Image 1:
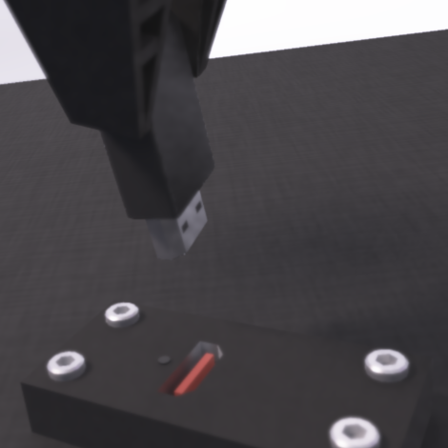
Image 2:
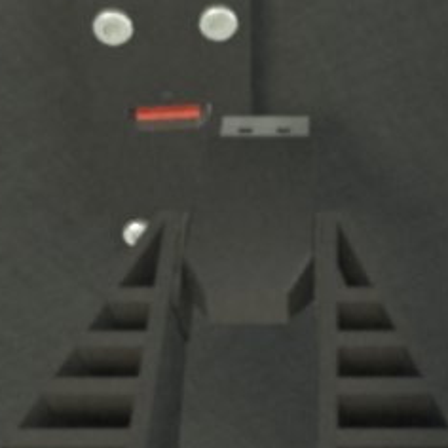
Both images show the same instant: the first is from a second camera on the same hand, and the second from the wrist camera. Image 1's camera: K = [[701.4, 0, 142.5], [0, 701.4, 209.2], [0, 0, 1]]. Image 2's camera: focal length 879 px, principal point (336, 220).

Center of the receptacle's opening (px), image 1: (194, 368)
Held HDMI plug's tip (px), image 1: (185, 237)
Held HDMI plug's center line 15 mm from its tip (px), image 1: (164, 161)
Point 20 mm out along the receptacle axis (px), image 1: (180, 254)
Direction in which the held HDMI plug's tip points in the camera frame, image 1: [0.26, 0.84, 0.47]
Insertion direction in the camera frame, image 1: [0.13, 0.92, 0.36]
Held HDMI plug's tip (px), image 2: (266, 126)
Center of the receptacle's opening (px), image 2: (168, 118)
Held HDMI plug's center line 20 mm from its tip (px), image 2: (258, 202)
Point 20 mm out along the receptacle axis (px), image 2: (174, 190)
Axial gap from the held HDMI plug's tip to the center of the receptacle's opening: 14.9 mm
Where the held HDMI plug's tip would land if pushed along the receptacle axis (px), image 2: (256, 76)
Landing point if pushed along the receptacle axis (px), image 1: (194, 311)
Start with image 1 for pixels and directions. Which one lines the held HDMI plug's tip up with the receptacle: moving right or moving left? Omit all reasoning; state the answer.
Left
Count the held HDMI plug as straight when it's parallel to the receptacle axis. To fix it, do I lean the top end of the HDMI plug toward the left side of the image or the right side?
Right side
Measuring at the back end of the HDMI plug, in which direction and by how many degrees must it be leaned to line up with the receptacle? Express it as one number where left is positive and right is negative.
-7.8°
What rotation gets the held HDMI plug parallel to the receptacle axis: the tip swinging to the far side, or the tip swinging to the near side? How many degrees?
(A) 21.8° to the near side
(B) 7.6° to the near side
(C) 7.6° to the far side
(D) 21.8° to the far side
B
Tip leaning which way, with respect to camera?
Away from the camera.
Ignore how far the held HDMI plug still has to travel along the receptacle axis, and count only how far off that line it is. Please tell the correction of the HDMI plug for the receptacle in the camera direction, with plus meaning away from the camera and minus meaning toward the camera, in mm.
-17.8 mm
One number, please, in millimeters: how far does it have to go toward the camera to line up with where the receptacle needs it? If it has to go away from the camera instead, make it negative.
+17.8 mm
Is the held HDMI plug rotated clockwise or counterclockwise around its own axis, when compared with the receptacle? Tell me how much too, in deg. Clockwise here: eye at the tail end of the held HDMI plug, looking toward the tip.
Counterclockwise, 3.2°
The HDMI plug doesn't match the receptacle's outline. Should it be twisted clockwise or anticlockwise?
clockwise
